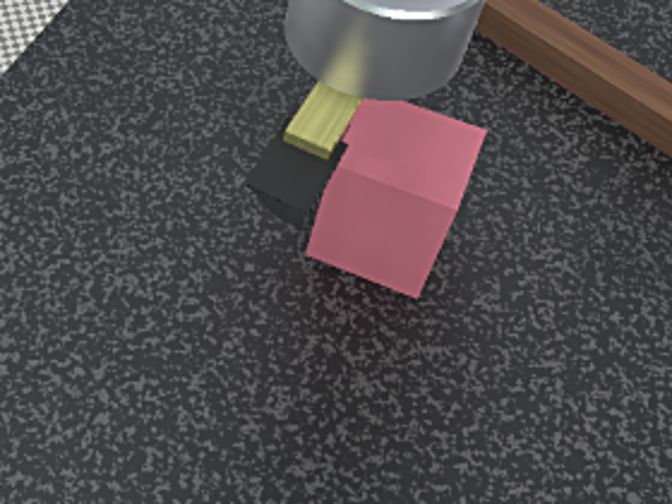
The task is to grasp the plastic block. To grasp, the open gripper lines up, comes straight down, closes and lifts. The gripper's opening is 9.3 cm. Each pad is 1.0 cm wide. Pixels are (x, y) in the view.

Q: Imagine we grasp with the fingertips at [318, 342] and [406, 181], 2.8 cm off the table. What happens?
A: A finger hits the plastic block on the way in.
